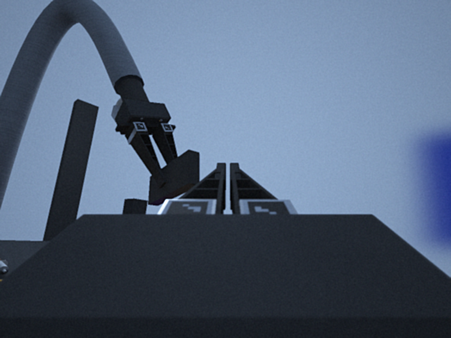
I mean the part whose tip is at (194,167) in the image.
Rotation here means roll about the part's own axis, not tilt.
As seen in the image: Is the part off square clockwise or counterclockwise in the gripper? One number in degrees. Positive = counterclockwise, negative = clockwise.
-18.3

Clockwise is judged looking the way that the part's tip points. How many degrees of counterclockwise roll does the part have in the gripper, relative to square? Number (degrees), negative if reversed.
18.3

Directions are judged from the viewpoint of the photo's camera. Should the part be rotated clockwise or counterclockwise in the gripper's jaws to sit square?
counterclockwise

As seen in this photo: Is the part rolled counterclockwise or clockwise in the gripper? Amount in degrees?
clockwise, 18.3°
